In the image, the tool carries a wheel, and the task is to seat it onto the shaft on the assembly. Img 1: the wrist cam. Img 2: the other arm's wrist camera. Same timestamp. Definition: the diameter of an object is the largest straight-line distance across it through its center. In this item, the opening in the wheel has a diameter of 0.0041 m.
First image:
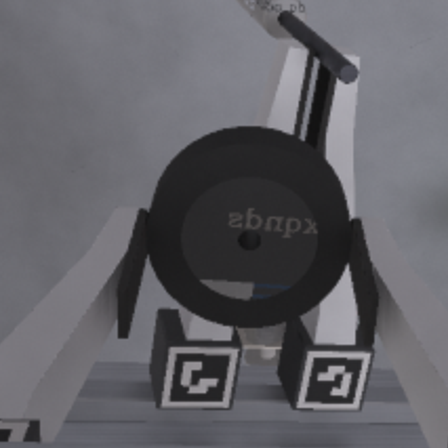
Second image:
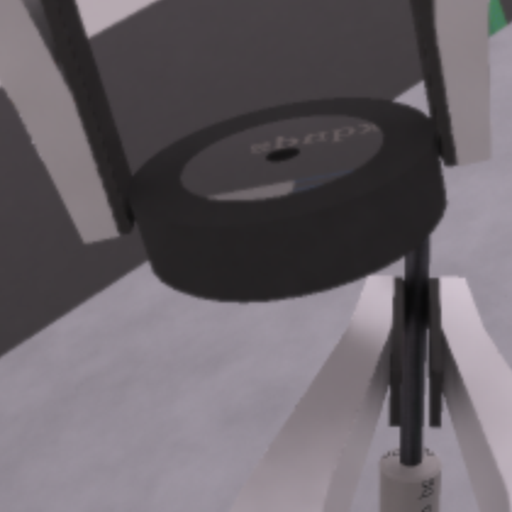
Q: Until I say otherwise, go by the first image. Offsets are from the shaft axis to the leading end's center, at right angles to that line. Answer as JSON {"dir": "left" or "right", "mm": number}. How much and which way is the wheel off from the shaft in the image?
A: {"dir": "left", "mm": 20.0}
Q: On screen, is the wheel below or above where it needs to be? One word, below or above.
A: below
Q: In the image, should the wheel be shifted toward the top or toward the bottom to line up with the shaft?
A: Toward the top
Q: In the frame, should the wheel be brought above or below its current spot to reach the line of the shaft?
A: Above
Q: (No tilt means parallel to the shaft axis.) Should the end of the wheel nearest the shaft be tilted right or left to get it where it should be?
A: left
